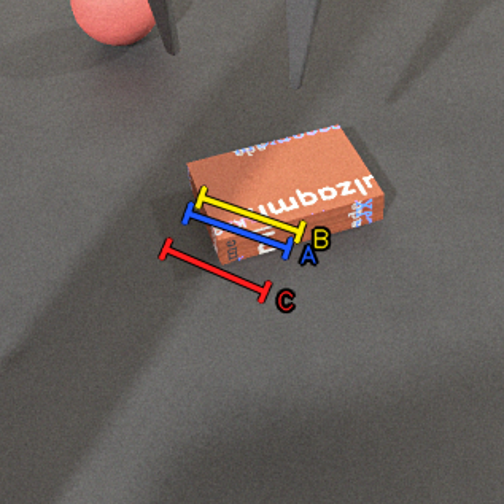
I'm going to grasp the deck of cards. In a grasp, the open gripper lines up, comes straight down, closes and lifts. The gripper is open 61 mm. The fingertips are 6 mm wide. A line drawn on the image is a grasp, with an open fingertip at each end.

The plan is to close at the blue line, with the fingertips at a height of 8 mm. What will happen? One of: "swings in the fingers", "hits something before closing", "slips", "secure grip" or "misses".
slips
